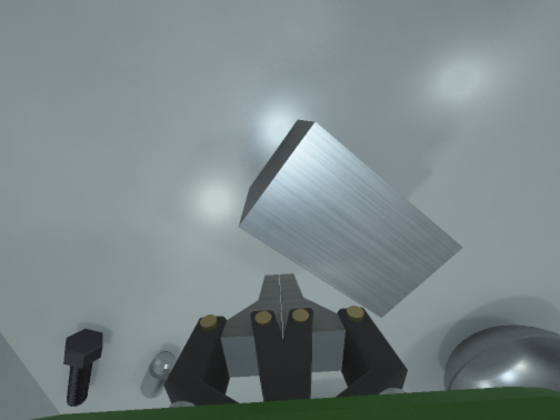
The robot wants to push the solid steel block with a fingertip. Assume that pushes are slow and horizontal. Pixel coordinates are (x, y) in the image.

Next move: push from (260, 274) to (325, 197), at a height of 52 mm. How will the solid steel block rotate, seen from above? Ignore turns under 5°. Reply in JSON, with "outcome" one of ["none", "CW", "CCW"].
{"outcome": "CW"}
